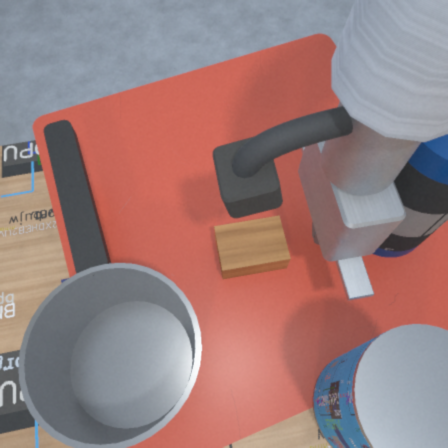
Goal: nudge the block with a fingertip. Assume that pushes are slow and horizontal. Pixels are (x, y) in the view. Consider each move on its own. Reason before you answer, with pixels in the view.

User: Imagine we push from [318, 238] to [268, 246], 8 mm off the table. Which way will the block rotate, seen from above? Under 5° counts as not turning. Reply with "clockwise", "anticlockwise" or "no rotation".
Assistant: Center of mass: [250, 247]
Looking along the push, its line passes 1 mm left of the center of mass.
That leaves almost no lever to turn it.
Answer: no rotation

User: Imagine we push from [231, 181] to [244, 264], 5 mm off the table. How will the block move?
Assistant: Center of mass: [250, 247]
Looking along the push, its line passes 7 mm right of the center of mass.
Pushing on the right turns it counterclockwise.
Answer: It slides, and turns counterclockwise by about 30° (seen from above).

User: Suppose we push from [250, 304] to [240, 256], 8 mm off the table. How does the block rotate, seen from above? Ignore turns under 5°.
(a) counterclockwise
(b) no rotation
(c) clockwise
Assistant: Center of mass: [250, 247]
Looking along the push, its line passes 10 mm left of the center of mass.
Pushing on the left turns it clockwise.
Answer: c
